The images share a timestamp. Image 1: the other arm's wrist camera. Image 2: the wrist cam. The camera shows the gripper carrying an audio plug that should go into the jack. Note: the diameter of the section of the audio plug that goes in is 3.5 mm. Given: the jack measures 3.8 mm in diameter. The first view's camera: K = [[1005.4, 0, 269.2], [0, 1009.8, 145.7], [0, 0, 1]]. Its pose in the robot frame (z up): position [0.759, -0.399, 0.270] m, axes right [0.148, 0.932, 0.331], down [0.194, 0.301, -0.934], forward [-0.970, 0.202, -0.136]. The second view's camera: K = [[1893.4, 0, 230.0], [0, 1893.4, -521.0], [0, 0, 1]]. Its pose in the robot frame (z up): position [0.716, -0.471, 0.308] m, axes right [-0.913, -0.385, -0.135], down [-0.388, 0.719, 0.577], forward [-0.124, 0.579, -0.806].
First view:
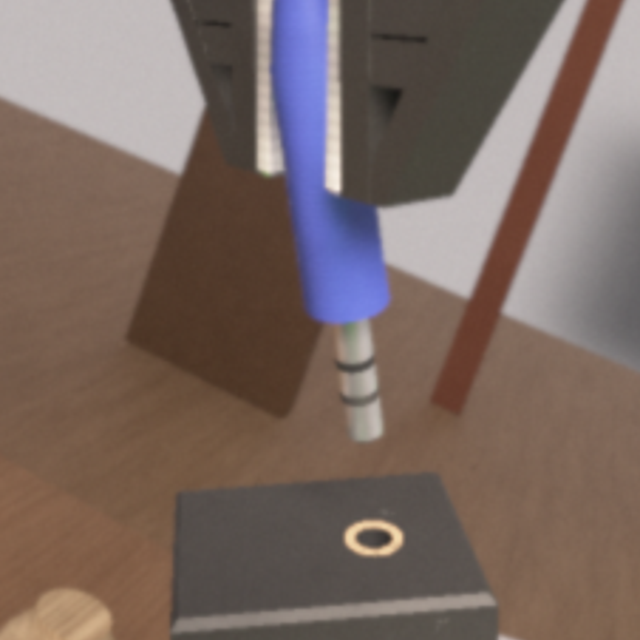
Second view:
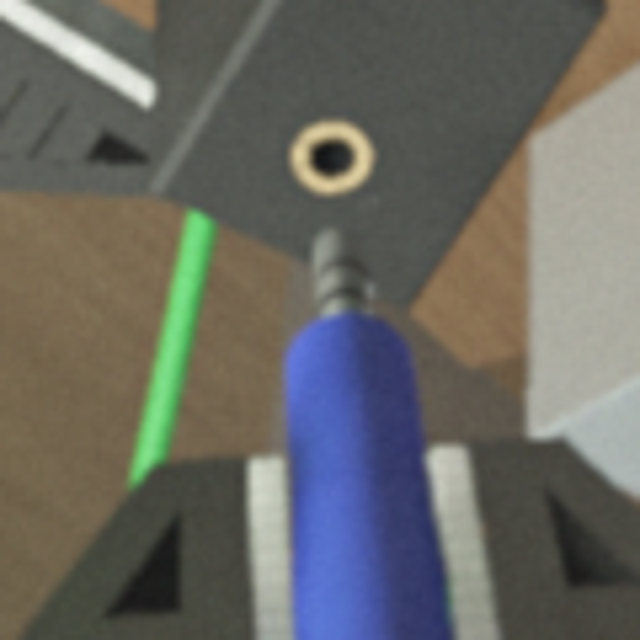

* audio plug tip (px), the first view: (365, 435)
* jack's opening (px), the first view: (373, 538)
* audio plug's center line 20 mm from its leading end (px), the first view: (338, 240)
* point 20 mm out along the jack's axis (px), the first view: (369, 344)
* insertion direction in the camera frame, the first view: [0.04, 0.98, 0.20]
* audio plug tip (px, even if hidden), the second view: (340, 248)
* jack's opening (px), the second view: (331, 157)
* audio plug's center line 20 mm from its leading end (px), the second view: (356, 434)
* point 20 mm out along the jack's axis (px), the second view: (354, 352)
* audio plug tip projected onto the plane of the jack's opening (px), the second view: (328, 146)
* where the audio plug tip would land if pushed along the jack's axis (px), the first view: (367, 542)

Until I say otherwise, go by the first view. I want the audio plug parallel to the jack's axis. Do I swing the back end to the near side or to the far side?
far side

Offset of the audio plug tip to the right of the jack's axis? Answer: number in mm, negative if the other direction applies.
-0.6

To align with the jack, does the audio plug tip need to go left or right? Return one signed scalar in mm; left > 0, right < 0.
-0.6

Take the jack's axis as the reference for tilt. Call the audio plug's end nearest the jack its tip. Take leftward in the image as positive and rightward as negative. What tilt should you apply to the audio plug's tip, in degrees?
5°

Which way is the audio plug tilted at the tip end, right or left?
Right

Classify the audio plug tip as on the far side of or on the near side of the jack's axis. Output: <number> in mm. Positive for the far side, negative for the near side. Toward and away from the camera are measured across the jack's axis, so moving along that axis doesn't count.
-0.8

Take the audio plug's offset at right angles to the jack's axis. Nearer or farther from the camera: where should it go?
farther

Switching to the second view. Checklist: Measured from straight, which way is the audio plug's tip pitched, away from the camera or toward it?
The tip is pitched 8° away from the camera.
